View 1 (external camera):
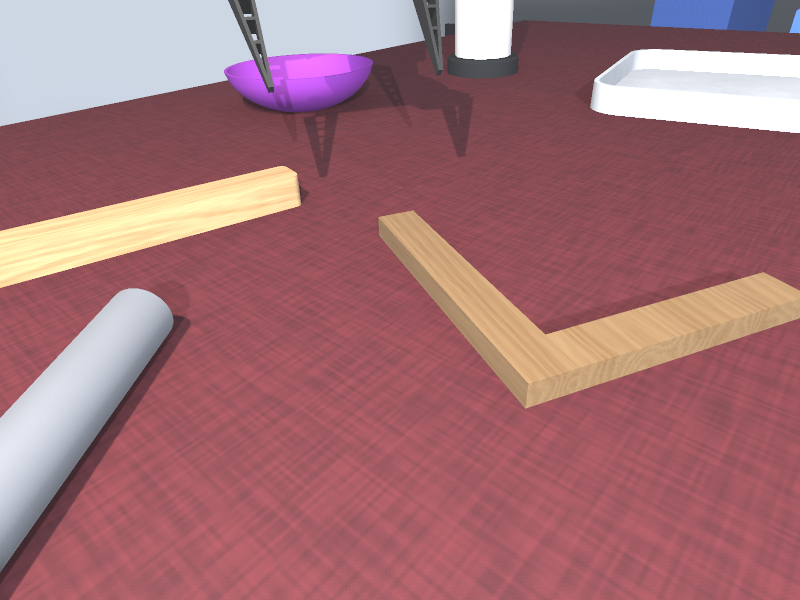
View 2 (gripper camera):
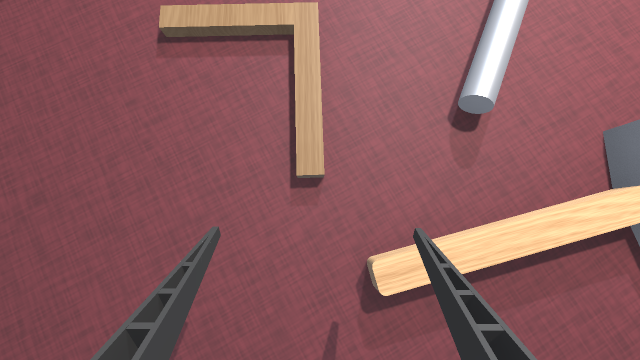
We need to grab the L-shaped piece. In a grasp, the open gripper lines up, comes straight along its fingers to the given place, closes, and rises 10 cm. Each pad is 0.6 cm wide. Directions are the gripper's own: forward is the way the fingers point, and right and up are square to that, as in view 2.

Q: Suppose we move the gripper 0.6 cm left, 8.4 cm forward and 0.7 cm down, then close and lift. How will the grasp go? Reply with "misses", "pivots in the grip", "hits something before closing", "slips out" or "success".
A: success

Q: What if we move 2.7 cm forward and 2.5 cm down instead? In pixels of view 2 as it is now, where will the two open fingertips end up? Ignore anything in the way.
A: (241, 232) and (392, 233)

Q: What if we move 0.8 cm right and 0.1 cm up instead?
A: (236, 229) and (430, 230)

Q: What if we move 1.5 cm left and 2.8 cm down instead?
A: (201, 271) and (375, 272)

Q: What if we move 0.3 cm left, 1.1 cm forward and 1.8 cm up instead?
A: (213, 186) and (406, 188)

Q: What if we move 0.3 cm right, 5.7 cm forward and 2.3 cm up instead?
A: (248, 141) and (397, 143)

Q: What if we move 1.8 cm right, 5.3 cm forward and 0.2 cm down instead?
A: (273, 179) and (414, 180)

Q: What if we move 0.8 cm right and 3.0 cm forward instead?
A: (250, 196) and (410, 197)

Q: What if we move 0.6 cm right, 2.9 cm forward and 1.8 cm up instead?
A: (241, 168) and (413, 170)
